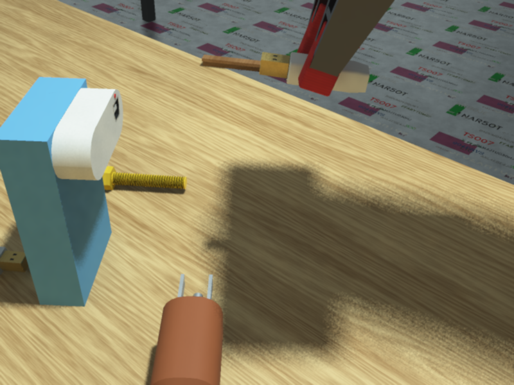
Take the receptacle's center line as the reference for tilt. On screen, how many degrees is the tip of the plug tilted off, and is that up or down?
6°, up

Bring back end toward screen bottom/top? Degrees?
Toward screen top, 6°

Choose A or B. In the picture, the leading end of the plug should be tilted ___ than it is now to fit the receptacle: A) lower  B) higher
A

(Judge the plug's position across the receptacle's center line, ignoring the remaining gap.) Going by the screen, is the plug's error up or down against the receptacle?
The error is up on the screen.

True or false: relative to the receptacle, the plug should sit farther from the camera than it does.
True

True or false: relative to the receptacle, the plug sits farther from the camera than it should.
False

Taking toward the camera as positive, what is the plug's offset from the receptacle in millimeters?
10.8 mm
